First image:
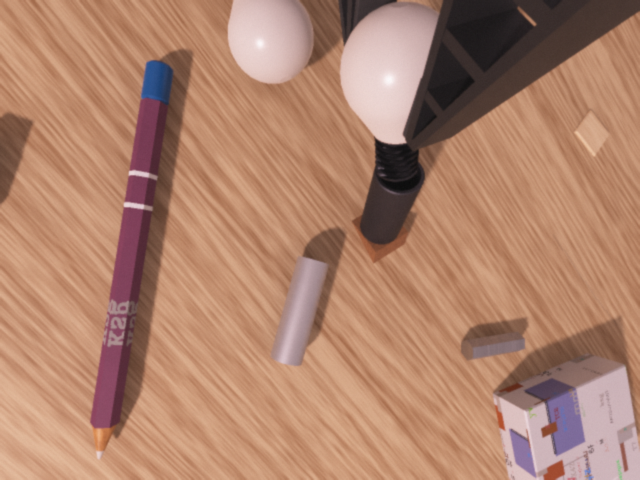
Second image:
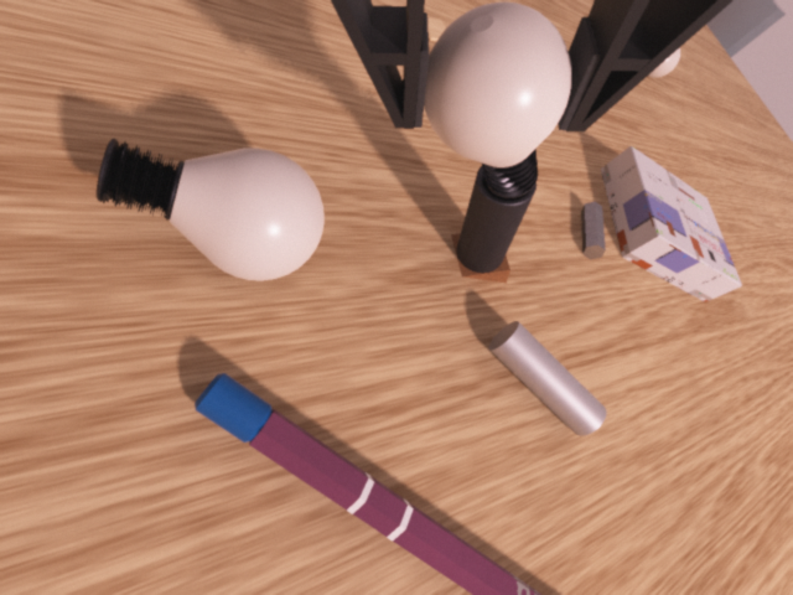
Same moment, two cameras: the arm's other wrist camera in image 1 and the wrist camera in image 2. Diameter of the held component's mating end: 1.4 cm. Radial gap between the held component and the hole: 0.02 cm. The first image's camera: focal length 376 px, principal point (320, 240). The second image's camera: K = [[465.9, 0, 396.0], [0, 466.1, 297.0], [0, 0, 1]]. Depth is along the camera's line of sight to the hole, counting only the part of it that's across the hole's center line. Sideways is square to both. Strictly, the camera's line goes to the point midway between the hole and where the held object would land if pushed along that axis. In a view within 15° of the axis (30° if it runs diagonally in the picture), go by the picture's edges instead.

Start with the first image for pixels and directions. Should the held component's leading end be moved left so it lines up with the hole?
No
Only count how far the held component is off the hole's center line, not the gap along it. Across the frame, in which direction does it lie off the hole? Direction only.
left
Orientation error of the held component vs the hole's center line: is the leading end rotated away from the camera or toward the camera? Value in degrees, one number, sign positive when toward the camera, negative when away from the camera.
15
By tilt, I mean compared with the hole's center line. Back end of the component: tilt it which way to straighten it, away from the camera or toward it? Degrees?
Toward the camera, 15°
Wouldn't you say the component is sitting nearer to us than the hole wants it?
Yes
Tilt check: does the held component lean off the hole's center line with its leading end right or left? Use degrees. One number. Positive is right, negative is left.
15
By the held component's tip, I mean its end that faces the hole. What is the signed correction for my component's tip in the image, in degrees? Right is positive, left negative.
-15°
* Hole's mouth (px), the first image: (399, 172)
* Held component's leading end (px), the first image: (396, 169)
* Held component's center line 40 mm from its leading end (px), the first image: (399, 37)
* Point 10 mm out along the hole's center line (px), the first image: (406, 153)
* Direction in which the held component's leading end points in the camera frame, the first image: [0.13, 0.69, 0.71]
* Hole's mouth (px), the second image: (506, 180)
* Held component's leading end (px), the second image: (512, 178)
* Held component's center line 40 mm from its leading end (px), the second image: (488, 56)
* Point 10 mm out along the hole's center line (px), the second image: (515, 155)
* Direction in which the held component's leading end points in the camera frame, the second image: [0.33, 0.39, 0.86]
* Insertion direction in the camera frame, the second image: [-0.03, 0.42, 0.91]
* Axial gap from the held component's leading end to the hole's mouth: 3.6 mm
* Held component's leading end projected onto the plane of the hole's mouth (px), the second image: (509, 186)
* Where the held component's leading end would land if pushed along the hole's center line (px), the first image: (394, 175)
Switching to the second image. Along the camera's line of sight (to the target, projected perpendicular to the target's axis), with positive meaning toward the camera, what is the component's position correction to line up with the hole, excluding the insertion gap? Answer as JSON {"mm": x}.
{"mm": -2.1}
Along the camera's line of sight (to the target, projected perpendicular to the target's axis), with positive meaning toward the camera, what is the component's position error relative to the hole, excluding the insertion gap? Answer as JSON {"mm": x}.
{"mm": 2.1}
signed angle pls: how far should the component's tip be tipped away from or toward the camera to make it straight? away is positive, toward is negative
-9°
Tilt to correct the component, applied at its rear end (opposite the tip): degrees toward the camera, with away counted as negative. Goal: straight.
-9°
